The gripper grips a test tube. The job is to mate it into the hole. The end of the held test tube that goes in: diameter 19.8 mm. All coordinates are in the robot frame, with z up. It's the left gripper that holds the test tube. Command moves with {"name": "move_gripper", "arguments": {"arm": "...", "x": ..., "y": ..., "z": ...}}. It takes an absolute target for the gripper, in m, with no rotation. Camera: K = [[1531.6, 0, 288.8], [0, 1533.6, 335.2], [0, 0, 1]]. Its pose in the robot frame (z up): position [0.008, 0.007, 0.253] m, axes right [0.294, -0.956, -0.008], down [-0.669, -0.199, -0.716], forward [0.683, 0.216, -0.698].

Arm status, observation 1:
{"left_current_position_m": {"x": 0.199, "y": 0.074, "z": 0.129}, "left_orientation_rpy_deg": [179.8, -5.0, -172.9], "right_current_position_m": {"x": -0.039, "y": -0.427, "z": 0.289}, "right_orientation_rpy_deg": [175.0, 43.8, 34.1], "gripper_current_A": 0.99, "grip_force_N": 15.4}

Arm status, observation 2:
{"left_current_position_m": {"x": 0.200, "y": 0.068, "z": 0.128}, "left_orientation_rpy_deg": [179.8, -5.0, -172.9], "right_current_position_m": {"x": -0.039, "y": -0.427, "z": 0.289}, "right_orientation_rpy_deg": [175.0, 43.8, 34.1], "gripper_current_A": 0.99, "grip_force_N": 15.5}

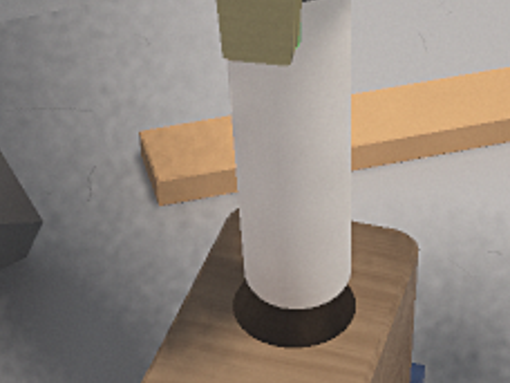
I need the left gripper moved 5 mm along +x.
{"name": "move_gripper", "arguments": {"arm": "left", "x": 0.205, "y": 0.068, "z": 0.128}}
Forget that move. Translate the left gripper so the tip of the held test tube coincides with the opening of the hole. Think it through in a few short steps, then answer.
Now at {"x": 0.200, "y": 0.068, "z": 0.128}
Move by {"x": -0.001, "y": 0.001, "z": -0.008}
x: 0.200 - 0.001 = 0.199
y: 0.068 + 0.001 = 0.069
z: 0.128 - 0.008 = 0.120
Answer: {"name": "move_gripper", "arguments": {"arm": "left", "x": 0.199, "y": 0.069, "z": 0.120}}
